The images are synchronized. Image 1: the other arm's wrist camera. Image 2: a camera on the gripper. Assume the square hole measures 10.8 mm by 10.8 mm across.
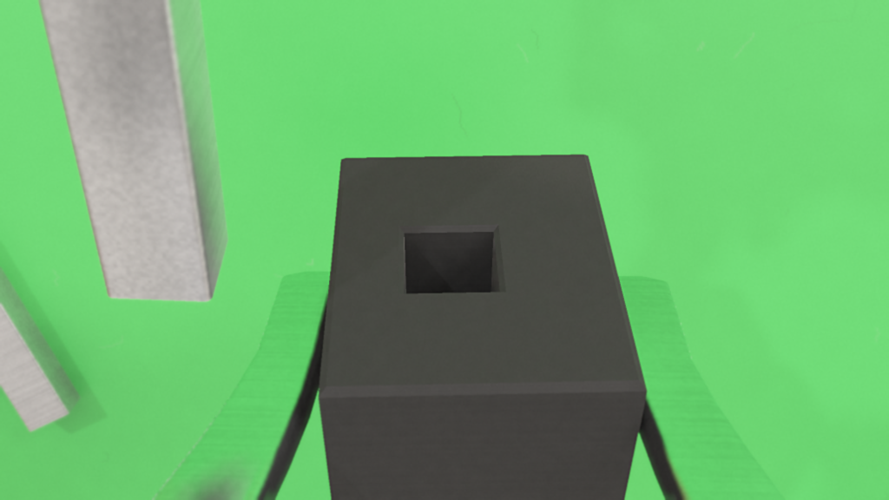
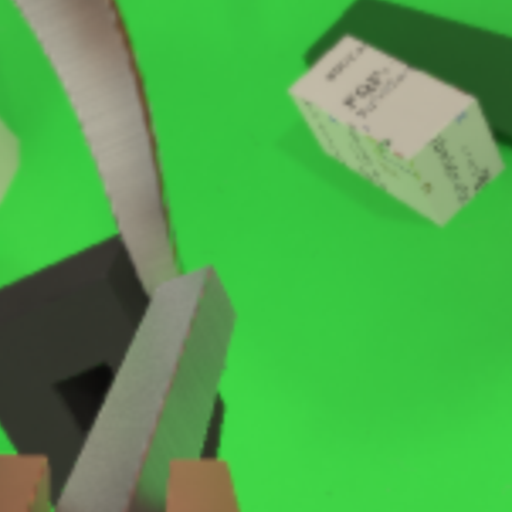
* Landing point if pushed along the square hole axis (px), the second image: [203, 279]
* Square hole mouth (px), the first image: [450, 257]

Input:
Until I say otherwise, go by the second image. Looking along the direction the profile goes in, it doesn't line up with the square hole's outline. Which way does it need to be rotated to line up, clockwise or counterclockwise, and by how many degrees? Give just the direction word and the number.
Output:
counterclockwise 2
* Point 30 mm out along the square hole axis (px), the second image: [58, 488]
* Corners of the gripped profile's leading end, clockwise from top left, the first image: [131, 231], [229, 235], [211, 302], [105, 297]
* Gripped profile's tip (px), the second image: [197, 301]
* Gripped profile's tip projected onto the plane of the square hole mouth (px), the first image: [188, 339]
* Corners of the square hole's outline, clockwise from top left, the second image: [53, 385], [106, 363], [134, 413], [83, 434]
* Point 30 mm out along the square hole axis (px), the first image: [452, 21]
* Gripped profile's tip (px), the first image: [170, 265]

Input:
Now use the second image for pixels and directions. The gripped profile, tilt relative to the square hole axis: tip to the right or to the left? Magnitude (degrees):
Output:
Right, 2 degrees

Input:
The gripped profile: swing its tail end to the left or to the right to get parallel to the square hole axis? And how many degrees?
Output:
Right, 2 degrees

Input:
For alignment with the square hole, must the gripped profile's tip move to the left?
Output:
Yes

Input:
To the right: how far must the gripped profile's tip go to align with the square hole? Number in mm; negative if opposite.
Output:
-11

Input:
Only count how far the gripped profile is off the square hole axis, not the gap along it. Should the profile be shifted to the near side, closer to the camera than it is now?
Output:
No
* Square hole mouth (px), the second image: [94, 399]
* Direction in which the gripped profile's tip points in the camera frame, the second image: [0.12, -0.47, 0.88]

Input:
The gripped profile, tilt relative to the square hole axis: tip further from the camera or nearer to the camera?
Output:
Nearer

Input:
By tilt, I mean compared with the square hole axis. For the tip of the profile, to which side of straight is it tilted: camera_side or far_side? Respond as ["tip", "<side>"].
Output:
["tip", "camera_side"]
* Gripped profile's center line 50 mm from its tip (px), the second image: [137, 468]
